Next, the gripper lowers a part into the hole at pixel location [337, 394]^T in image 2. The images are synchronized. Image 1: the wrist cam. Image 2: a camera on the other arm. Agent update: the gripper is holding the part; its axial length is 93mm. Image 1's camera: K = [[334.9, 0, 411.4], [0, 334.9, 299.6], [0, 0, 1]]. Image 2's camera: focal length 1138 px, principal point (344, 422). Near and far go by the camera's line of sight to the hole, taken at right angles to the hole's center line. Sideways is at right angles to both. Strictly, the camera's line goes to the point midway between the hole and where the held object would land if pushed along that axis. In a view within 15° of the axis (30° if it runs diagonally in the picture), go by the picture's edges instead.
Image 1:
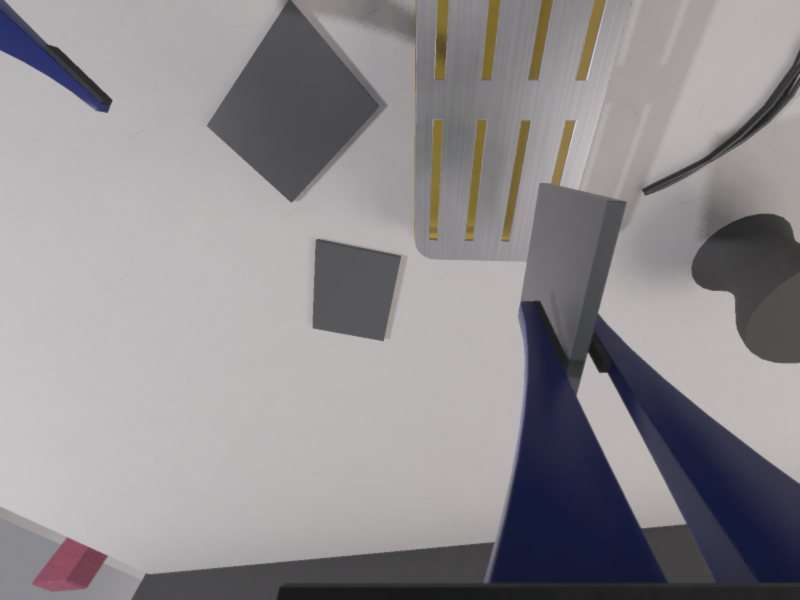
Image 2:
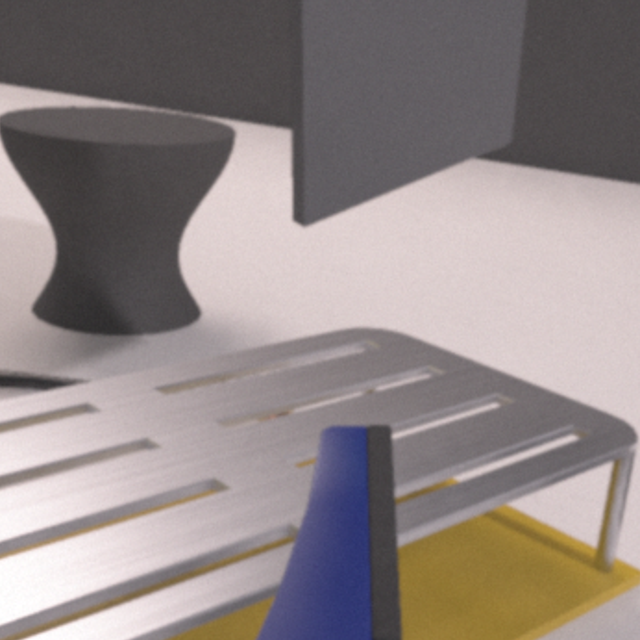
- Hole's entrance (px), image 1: (514, 186)
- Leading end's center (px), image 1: (532, 255)
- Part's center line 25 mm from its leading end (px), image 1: (539, 268)
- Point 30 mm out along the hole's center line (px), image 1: (526, 204)
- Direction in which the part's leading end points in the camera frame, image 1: [0.19, -0.36, 0.91]
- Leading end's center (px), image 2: (408, 179)
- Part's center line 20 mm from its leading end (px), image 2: (413, 98)
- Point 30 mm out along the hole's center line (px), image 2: (348, 273)
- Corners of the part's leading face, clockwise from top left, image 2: (292, 221), (499, 137), (511, 142), (304, 228)
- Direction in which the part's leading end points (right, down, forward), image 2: [-0.01, 0.79, 0.61]
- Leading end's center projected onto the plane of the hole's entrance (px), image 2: (388, 378)
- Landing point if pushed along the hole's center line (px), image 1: (512, 218)
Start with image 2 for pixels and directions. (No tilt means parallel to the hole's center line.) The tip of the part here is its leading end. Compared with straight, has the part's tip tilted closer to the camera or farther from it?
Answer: Farther from the camera.
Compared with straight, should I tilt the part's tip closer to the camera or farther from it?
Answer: Closer to the camera.
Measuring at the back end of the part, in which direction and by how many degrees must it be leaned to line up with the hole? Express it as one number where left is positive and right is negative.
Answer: -2.9°
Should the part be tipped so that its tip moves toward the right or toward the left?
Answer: Its tip should move toward the left.
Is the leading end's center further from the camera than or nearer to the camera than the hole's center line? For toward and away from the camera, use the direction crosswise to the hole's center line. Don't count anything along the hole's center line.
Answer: Further
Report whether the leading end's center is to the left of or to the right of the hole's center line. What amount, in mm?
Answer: 12.2 mm right
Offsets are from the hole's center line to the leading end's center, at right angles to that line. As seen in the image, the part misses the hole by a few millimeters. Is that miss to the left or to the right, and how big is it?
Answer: To the right, 12.2 mm
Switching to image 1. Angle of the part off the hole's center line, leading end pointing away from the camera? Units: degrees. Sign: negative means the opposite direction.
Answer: 15.8
